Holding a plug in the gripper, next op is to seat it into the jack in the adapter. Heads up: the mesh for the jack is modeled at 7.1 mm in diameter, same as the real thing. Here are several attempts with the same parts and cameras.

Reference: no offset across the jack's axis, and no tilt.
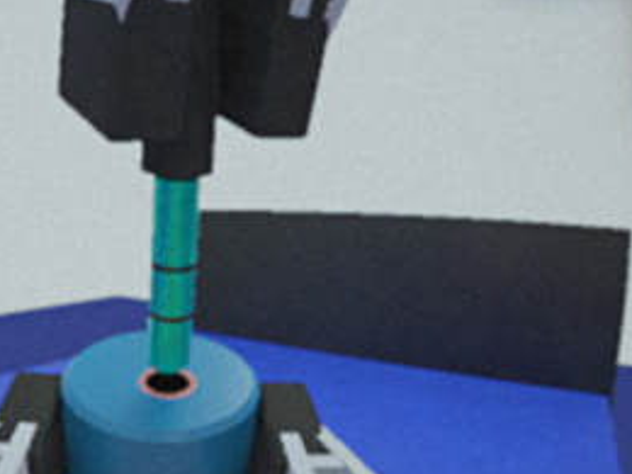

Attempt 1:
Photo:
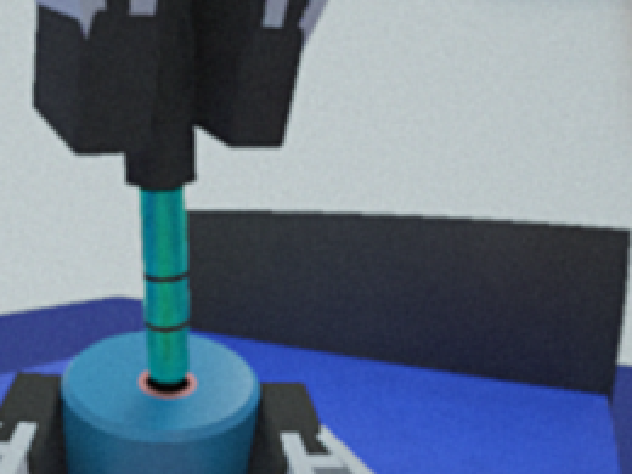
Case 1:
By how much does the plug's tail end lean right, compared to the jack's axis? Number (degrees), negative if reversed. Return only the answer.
-4

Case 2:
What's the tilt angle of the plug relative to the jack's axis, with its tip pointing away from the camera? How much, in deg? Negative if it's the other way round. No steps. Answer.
0
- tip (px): [168, 375]
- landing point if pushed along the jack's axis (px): [168, 383]

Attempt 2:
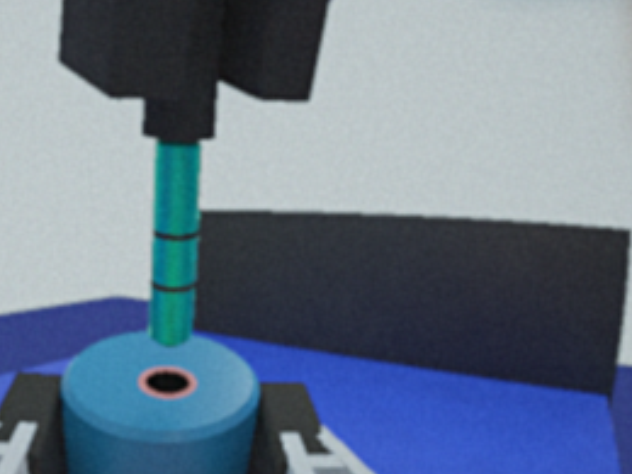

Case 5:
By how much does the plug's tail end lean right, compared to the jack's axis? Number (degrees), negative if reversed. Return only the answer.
0

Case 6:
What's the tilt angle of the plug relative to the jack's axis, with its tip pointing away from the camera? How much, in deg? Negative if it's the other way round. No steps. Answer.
0
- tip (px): [169, 340]
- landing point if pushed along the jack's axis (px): [167, 381]

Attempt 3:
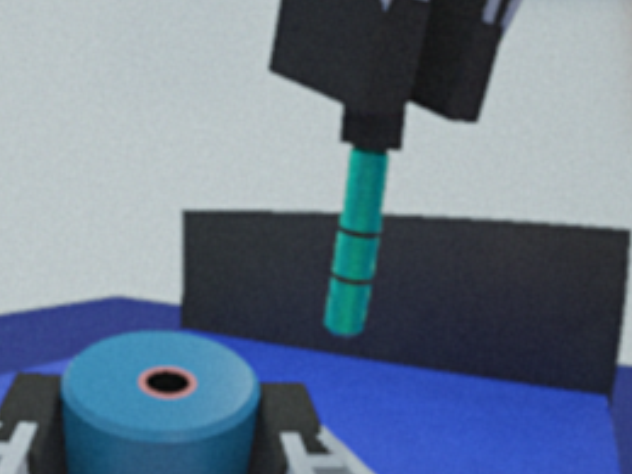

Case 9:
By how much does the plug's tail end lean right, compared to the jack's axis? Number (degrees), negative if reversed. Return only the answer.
0

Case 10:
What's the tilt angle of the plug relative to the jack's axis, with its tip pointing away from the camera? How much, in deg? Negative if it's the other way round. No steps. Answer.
-2
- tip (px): [342, 330]
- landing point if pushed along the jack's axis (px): [335, 367]
